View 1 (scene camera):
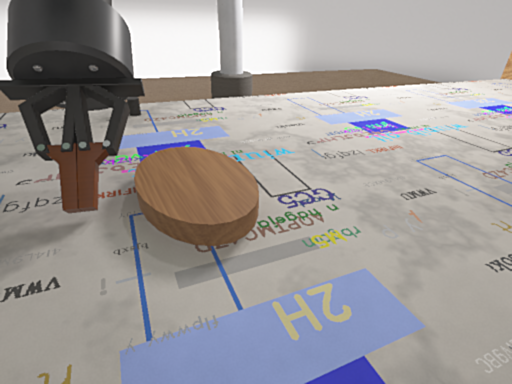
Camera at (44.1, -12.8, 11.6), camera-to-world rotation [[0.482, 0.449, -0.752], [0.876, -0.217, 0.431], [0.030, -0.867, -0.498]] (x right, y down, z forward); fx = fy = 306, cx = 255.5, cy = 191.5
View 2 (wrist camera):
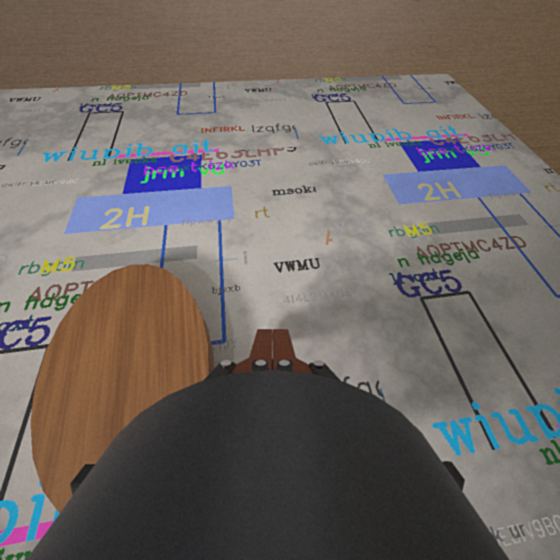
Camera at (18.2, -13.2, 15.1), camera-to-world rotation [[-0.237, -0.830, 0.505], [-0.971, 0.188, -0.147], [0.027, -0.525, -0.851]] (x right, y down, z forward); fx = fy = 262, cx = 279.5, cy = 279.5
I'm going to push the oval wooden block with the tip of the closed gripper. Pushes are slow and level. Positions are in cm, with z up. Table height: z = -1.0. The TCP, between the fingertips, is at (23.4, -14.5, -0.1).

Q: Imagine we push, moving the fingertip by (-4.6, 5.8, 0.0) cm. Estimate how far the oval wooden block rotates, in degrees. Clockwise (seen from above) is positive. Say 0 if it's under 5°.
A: 18

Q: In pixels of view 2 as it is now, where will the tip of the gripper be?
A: (177, 453)

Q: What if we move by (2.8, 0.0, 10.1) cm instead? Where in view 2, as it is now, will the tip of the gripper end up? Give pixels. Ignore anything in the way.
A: (254, 153)

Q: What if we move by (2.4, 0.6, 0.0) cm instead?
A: (254, 304)
